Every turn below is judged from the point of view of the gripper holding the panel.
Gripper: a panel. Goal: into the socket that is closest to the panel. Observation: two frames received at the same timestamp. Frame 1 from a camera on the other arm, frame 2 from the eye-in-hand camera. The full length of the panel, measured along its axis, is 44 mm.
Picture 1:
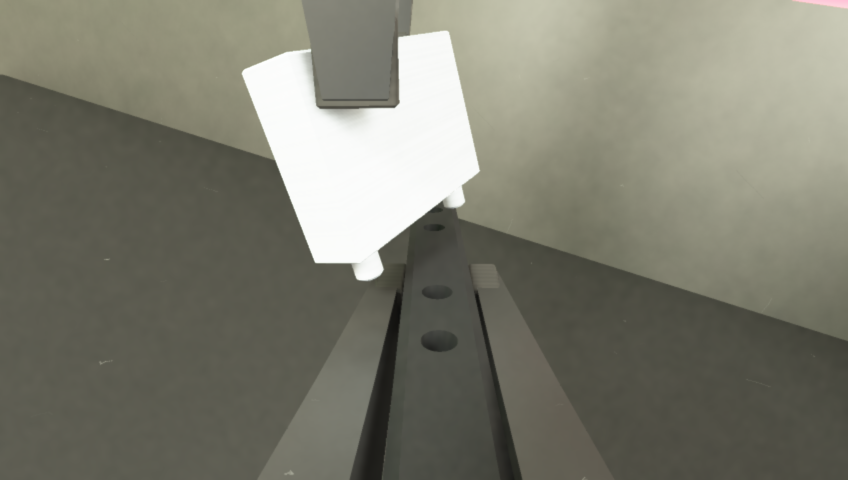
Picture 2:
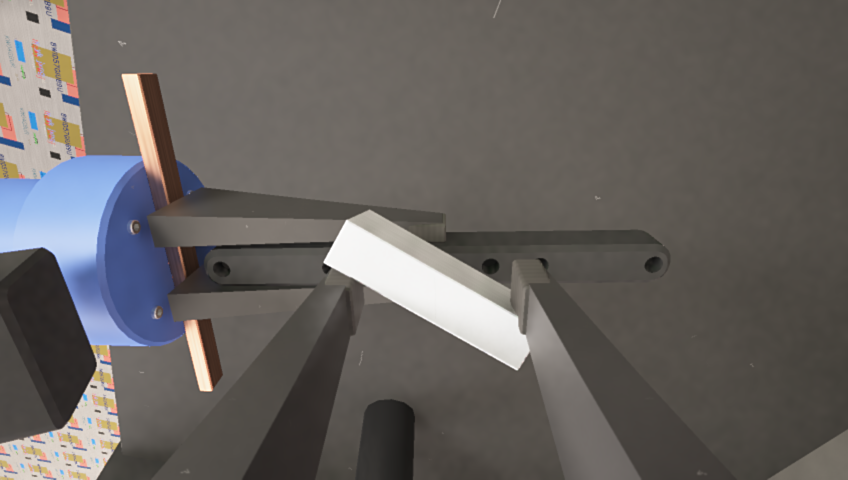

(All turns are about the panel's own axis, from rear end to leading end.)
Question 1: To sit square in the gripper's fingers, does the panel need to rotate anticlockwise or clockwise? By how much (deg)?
31° anticlockwise
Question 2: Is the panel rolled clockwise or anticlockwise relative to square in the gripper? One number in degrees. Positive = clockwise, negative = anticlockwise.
+31
